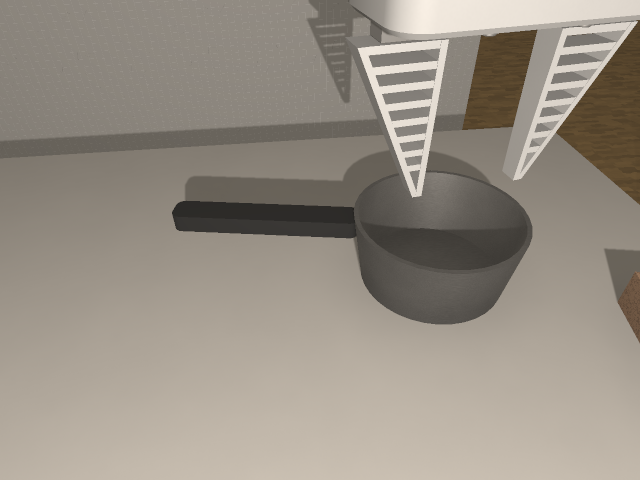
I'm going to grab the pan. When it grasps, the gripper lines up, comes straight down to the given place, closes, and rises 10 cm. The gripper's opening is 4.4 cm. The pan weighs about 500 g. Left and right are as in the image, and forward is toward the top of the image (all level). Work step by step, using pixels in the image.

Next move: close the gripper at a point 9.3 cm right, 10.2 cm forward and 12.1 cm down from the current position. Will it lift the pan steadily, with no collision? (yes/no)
Open fingertips: [496, 250] and [545, 240]
Their height above the table: 3.2 cm
Way in: clear.
The fingers overlap it by 2.6 cm from their tips.
Width at the pads: 1.0 cm
Once gripped, the pads press on it about 20° from head-on.
Weight: about 500 g
Center of mass: [420, 249], 7.2 cm horizontally from the middle of where it's gripped
That's more twist than the pads can resist.
Answer: no
